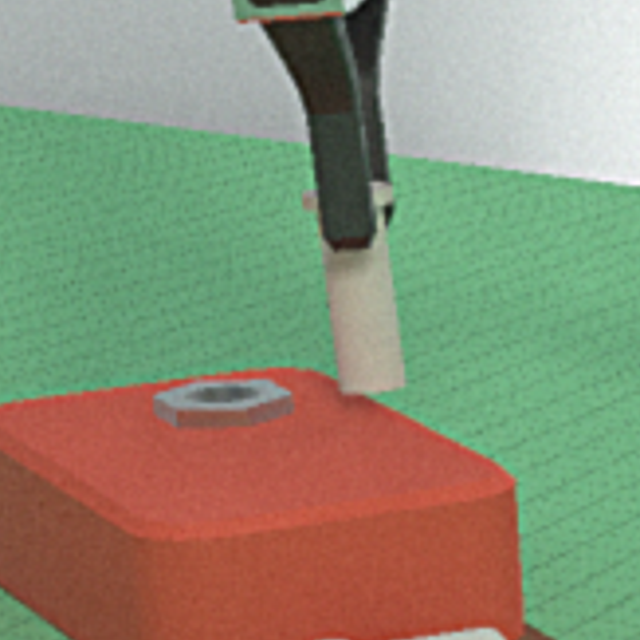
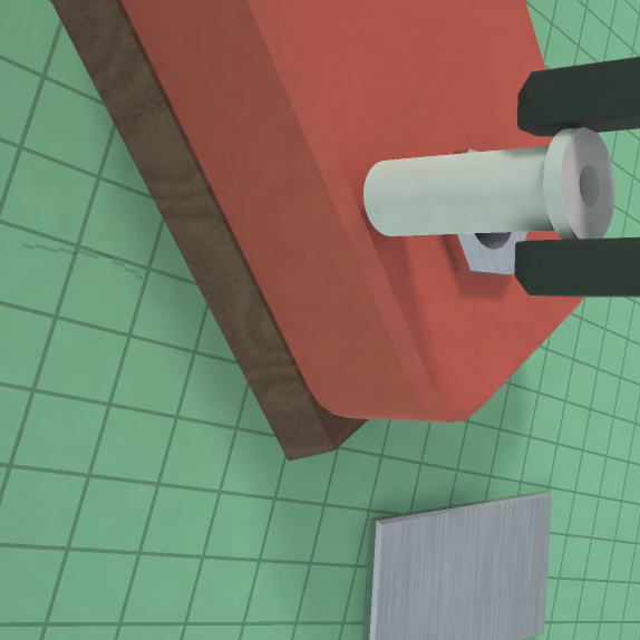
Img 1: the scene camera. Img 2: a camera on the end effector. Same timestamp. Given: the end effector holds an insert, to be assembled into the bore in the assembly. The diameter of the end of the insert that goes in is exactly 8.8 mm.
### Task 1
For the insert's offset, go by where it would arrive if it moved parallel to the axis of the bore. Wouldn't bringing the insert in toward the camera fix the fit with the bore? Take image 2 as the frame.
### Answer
No
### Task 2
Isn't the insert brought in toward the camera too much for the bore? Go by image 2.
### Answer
Yes
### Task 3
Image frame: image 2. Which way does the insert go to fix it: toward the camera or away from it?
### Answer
Away from the camera, 20 mm.
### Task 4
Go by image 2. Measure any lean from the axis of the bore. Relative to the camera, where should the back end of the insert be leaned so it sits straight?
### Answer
Toward the camera
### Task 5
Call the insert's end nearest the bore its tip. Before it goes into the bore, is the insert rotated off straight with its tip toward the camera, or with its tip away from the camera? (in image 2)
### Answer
It's rotated with its tip toward the camera.
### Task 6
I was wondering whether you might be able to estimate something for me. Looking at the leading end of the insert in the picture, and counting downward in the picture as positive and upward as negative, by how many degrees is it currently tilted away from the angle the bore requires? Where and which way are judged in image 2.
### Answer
-3.4°
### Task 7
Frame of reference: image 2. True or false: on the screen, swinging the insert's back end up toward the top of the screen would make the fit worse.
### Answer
False
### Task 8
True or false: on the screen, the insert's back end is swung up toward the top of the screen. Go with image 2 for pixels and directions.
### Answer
False
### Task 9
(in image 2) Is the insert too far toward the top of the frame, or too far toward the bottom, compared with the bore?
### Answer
Too far toward the top
